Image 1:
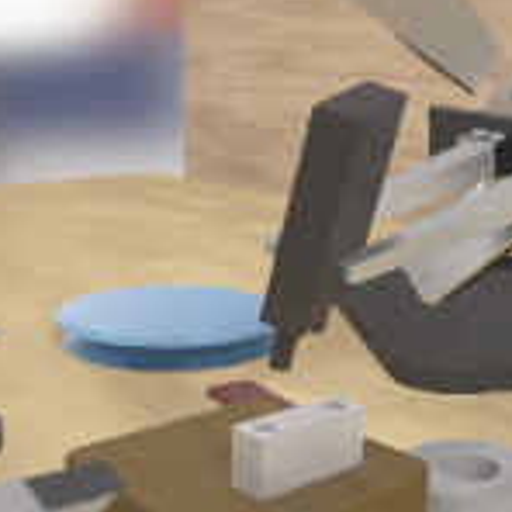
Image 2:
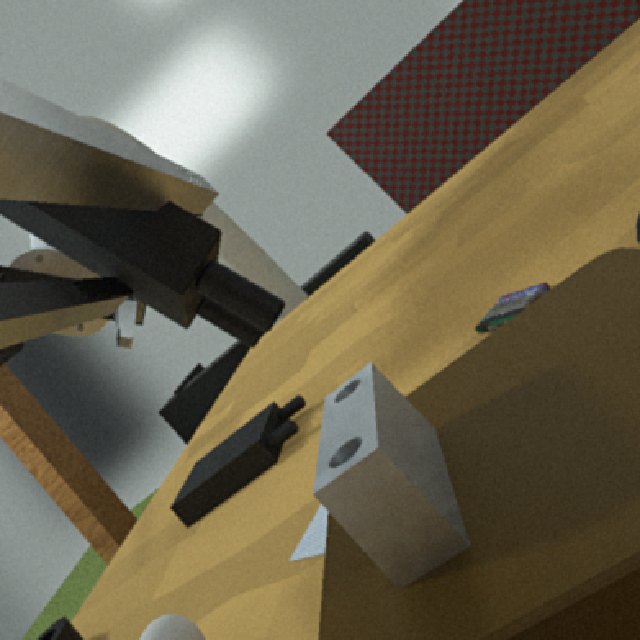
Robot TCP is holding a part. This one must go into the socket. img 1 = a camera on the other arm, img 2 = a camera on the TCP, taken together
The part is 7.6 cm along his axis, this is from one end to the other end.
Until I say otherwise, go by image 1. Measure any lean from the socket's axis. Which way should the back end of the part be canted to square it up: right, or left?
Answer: It should be canted left.
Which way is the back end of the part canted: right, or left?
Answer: It's canted right.
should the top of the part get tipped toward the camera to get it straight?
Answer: no
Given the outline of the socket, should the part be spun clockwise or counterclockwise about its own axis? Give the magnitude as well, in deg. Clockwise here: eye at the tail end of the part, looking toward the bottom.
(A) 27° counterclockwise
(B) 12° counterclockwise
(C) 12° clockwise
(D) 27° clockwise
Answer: D
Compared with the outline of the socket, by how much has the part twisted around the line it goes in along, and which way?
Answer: Anticlockwise, 27°.
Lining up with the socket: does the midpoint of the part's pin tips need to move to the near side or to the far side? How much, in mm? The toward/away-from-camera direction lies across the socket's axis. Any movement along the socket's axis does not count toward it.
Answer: 1.5 mm to the far side
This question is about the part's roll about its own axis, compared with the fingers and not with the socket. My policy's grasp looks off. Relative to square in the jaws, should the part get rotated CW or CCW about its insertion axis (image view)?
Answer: CW
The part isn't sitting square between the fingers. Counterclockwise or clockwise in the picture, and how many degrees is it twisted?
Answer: Counterclockwise, 27°
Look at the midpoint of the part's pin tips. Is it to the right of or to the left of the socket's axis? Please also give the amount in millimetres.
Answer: 1.7 mm left
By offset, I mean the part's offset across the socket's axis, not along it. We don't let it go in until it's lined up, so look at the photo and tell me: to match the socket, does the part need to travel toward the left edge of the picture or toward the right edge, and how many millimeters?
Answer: Toward the right edge, 1.7 mm
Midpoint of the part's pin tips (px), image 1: (296, 348)
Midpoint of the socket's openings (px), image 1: (300, 416)
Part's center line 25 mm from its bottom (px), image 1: (317, 271)
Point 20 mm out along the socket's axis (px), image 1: (302, 351)
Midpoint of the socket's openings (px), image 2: (346, 417)
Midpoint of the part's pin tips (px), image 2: (268, 328)
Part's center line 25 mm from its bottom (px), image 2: (160, 264)
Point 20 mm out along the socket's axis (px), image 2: (272, 338)
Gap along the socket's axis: 21.6 mm
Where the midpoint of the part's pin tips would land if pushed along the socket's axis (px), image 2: (347, 412)
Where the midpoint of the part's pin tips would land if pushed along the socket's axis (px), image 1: (294, 417)
